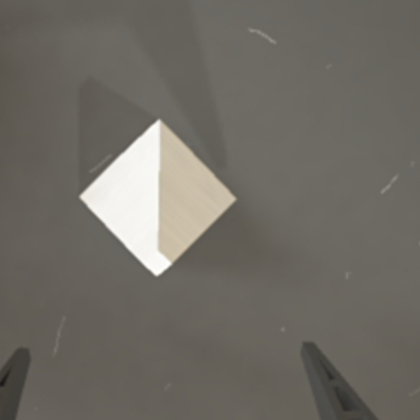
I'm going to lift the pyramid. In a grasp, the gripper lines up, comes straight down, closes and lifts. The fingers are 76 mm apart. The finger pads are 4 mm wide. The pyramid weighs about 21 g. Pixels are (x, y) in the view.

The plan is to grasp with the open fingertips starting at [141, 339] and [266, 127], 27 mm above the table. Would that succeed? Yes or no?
No
